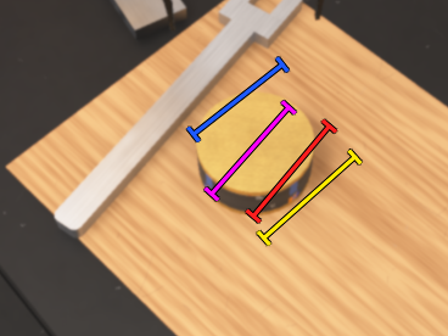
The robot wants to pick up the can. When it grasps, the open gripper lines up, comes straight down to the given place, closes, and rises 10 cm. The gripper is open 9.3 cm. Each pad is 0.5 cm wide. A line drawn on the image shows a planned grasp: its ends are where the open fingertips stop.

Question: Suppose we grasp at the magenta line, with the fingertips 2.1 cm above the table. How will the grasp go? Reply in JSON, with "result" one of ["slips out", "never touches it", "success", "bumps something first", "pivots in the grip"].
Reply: {"result": "success"}
